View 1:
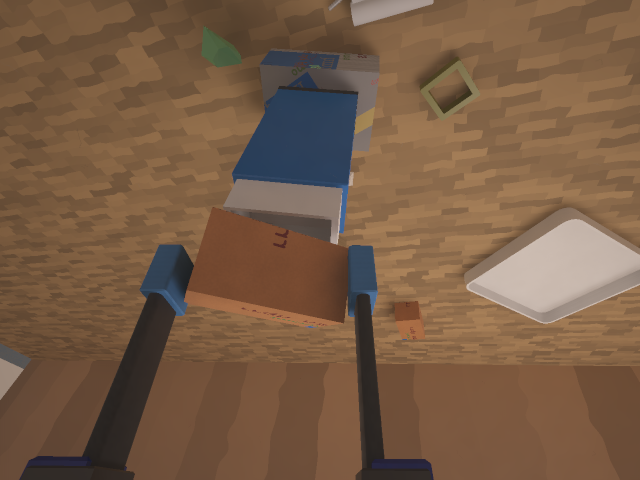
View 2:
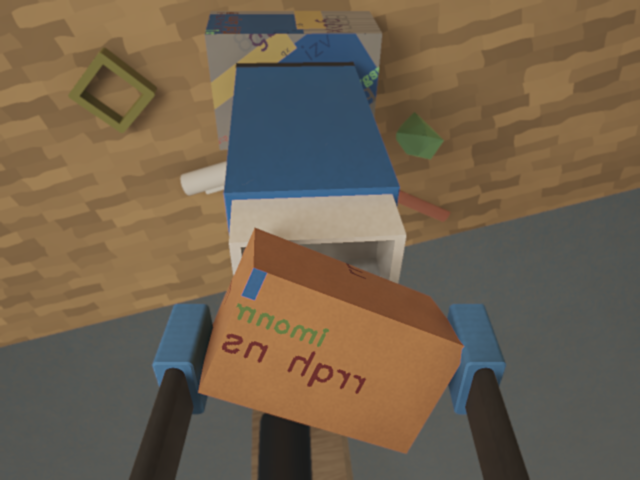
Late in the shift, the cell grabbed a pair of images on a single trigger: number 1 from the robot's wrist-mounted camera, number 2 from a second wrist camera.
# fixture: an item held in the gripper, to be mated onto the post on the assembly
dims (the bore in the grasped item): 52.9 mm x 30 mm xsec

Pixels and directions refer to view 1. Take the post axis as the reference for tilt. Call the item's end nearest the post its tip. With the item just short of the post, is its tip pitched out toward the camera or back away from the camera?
Out toward the camera
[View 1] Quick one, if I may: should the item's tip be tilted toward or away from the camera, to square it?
Away
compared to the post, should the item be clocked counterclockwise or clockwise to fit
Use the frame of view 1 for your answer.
counterclockwise
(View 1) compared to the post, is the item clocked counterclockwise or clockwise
clockwise
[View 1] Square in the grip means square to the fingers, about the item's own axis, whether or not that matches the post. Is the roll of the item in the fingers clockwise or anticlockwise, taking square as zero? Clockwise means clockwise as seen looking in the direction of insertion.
Clockwise
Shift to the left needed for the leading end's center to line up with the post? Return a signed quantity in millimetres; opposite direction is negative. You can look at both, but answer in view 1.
-1.9
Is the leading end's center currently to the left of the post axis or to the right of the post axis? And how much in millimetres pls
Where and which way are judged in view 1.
Left, 1.9 mm
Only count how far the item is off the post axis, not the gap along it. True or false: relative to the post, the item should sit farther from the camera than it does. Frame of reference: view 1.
True
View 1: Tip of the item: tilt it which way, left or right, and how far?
4.3° to the right
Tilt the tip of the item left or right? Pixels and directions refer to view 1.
Right
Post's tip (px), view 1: (282, 234)
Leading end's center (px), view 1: (275, 242)
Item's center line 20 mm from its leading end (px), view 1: (266, 287)
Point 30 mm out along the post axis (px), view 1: (267, 287)
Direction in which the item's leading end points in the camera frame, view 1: [0.14, -0.92, 0.37]
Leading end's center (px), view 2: (322, 312)
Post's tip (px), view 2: (318, 274)
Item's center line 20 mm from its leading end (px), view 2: (331, 347)
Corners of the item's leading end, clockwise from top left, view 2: (254, 226), (429, 295), (380, 385), (210, 329)
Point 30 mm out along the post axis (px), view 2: (328, 353)
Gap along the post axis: 10.3 mm
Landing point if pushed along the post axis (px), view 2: (319, 287)
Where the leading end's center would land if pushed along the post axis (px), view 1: (280, 225)
